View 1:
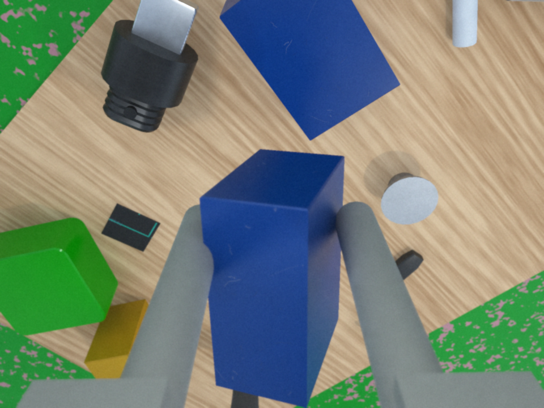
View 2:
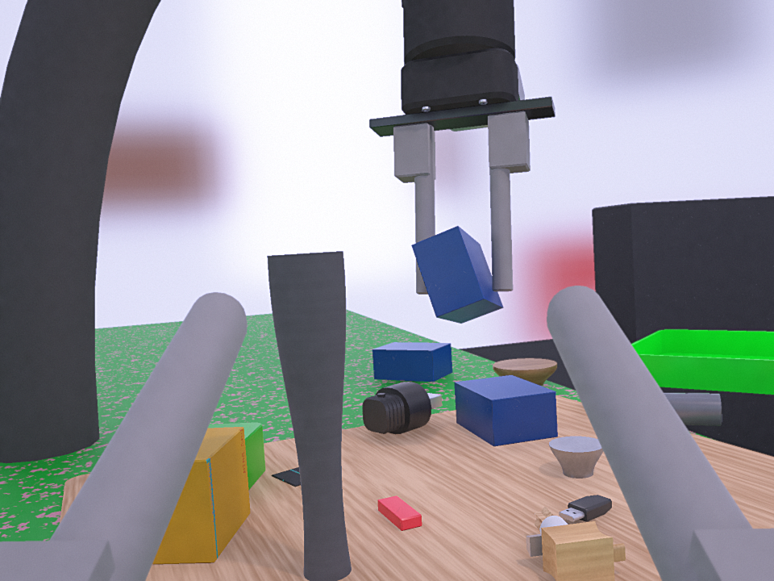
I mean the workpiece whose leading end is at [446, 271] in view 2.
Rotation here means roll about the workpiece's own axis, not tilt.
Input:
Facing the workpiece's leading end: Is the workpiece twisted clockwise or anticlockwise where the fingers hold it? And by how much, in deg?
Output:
19° anticlockwise
